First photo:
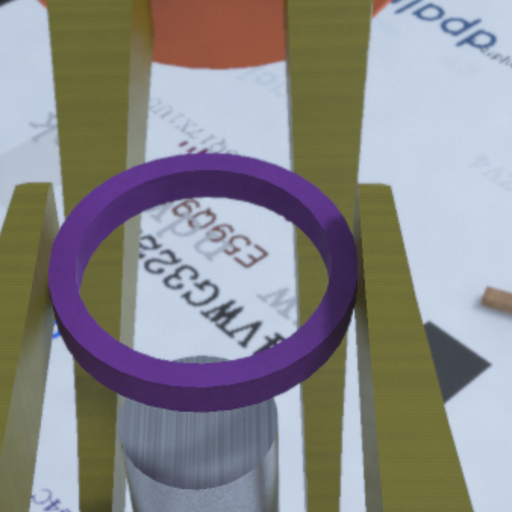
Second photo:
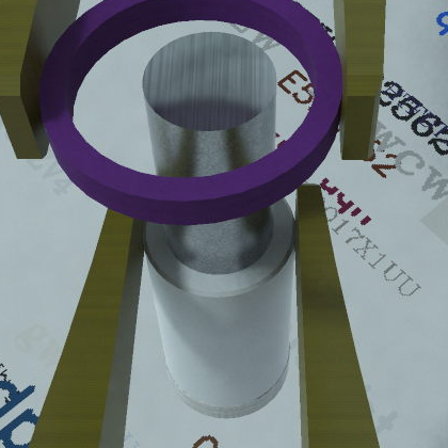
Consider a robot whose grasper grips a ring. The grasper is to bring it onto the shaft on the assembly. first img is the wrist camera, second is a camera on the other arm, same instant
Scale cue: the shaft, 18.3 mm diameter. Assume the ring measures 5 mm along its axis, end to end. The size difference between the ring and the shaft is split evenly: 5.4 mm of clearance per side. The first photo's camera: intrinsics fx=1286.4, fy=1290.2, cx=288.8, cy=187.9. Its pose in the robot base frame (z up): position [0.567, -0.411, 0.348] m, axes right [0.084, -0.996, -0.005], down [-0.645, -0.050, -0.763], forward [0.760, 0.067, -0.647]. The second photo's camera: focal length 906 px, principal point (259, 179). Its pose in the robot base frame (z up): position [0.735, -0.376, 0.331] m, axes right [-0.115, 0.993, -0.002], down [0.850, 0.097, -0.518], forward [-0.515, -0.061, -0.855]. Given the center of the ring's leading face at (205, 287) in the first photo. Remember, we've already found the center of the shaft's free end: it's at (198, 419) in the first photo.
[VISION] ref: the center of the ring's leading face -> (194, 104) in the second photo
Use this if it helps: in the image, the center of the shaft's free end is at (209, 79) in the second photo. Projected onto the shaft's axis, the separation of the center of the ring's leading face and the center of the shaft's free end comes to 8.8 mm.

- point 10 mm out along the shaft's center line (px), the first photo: (193, 367)
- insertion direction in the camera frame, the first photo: [0.00, 0.70, 0.71]
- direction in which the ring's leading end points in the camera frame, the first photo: [-0.02, 0.70, 0.71]
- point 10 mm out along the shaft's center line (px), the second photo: (206, 25)
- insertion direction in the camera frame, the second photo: [0.00, 0.59, 0.81]
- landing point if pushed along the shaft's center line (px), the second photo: (198, 150)
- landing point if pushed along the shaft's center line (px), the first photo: (208, 334)
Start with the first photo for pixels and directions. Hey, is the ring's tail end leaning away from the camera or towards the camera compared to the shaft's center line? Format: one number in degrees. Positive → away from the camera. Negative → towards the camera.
0
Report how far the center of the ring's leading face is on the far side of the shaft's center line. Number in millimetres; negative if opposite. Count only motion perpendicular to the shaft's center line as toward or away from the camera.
12.1
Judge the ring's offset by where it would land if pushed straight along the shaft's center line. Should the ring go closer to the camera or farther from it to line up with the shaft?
Closer
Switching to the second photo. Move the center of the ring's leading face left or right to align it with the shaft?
right
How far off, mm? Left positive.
2.2 mm
